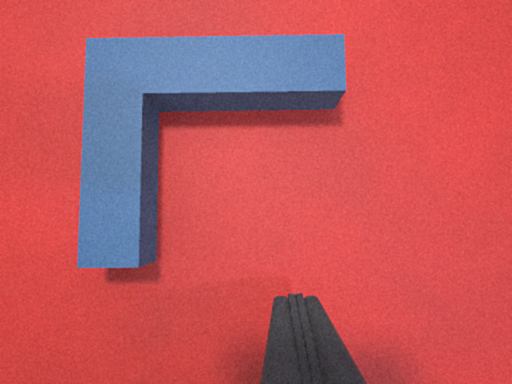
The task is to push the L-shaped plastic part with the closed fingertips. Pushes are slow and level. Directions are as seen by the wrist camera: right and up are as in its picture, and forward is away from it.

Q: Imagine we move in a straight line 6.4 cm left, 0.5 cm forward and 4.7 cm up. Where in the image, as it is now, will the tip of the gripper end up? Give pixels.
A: (86, 157)

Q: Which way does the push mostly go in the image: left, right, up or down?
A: left

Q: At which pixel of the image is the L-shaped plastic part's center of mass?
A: (180, 117)

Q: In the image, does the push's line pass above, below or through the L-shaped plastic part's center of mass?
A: Below it

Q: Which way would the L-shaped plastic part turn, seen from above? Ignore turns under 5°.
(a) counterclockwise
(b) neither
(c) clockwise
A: c

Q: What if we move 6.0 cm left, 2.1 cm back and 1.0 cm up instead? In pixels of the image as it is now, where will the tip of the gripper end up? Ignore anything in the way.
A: (46, 305)
